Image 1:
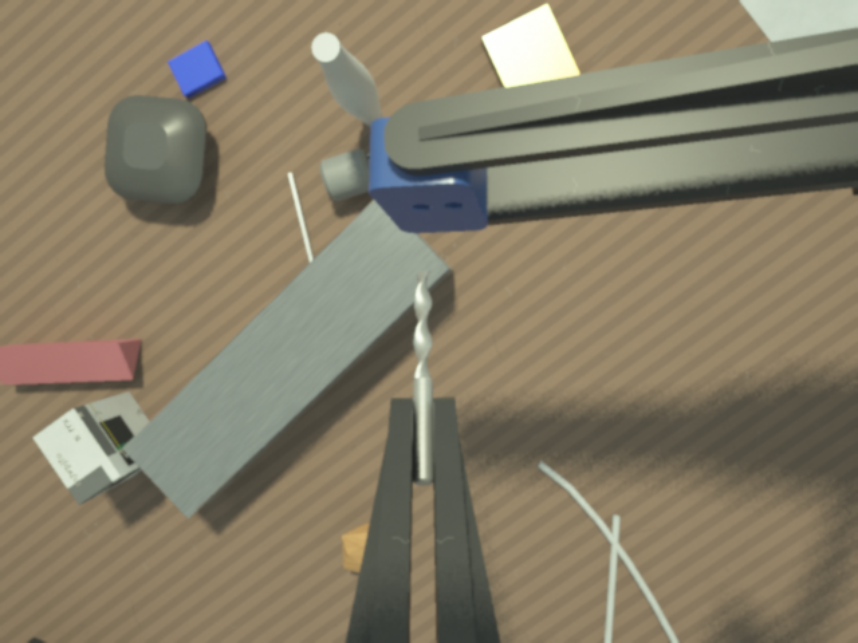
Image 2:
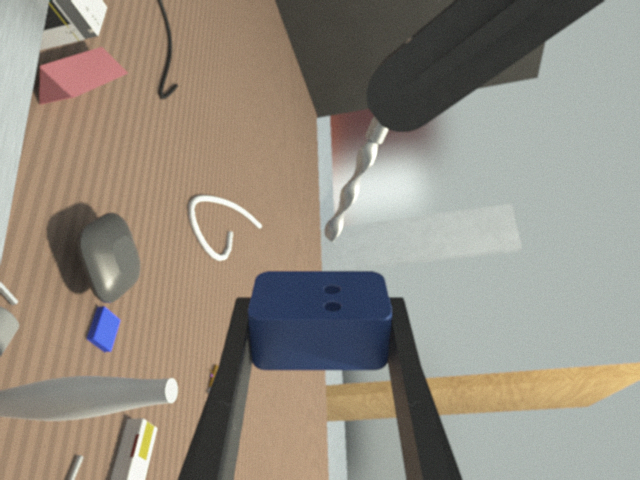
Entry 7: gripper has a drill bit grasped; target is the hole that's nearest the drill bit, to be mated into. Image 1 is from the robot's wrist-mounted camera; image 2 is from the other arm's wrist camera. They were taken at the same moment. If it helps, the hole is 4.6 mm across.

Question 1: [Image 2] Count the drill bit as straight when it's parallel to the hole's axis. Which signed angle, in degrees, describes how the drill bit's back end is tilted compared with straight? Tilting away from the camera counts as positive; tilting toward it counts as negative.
-5.0°
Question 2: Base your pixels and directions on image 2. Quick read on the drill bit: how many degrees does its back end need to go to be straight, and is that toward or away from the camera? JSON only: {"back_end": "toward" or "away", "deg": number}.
{"back_end": "away", "deg": 5.0}
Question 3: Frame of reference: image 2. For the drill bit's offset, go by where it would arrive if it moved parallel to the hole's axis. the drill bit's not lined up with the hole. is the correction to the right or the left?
to the right
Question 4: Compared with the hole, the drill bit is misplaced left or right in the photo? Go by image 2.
Left
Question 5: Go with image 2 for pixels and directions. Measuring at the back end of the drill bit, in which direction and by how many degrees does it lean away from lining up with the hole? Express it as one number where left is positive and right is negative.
-20.7°
